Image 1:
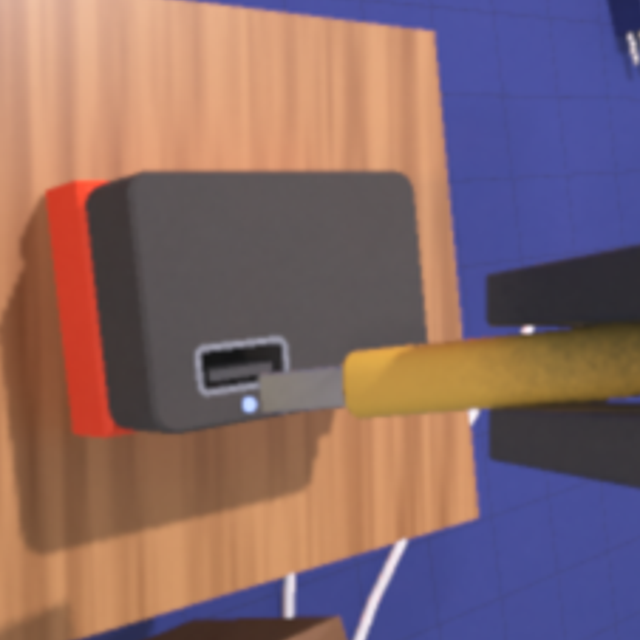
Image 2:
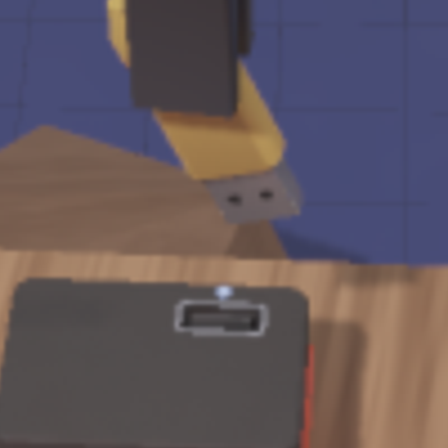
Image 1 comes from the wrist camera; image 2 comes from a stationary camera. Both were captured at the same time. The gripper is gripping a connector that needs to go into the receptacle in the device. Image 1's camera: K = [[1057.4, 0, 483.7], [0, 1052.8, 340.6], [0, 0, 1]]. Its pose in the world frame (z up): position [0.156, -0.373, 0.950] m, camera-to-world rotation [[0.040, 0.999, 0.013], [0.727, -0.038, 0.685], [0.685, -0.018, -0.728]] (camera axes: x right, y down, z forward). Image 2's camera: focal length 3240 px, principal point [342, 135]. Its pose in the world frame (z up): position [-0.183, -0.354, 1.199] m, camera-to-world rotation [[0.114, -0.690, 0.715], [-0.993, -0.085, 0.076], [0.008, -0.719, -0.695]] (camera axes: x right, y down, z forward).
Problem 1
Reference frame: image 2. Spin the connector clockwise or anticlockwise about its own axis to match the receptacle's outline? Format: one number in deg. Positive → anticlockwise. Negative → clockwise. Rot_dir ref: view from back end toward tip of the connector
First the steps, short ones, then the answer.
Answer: Across its tip, its midline runs from [230, 215] to [302, 204]
Matched to the receptacle, that would run from [229, 217] to [302, 201]
So it's rolled about 5° clockwise
Final answer: 5

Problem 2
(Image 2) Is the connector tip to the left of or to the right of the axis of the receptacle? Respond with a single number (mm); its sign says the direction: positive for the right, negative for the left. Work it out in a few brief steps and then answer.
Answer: Tip at [266, 209], receptacle at [221, 318]
Gap along the axis ≈ 22.3 mm
Pushed straight in, it lands at [267, 309]
Its miss has a component of 46.3 px to the right
Scale that way ≈ 6.33 px/mm
Offset = 46.3 / 6.33 = 7.3 mm
Final answer: 7.3

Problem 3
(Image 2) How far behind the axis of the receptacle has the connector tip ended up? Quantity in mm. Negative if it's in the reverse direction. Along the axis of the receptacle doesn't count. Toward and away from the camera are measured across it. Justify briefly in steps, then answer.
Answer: Image 2: tip at [266, 209], receptacle at [221, 318]
Image 1: tip at [291, 392], receptacle at [243, 365]
Let g be the gap along the axis, d the offset away from image 2's camera, and s the offset to the right in image 2
s ≈ 7.3 mm
In image 2 it looks 16.4 mm out along the axis: 0.68 g + 0.73 d - 0.01 s = 16.4
In image 1 it looks 3.2 mm across the axis (down is positive): 0.98 d + 0.2 s = 3.2
Solving: g = 22.3 mm, d = 1.8 mm
Final answer: 1.8

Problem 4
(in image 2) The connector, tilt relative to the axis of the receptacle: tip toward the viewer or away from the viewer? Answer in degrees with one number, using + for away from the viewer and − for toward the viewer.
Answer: 1

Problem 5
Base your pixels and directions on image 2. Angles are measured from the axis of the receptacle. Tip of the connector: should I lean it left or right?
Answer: Left.

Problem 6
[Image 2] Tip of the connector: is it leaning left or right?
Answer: Right.
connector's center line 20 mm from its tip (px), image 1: [442, 378]
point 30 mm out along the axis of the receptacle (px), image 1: [379, 365]
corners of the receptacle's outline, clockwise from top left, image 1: [199, 351], [281, 341], [285, 378], [203, 390]
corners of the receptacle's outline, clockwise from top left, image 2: [182, 304], [262, 307], [260, 332], [179, 328]
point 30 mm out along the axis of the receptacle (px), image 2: [217, 183]
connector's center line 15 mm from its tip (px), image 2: [230, 146]
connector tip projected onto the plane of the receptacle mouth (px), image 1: [198, 389]

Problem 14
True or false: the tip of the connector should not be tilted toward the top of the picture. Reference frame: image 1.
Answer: False

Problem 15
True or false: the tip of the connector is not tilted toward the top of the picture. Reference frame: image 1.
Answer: True
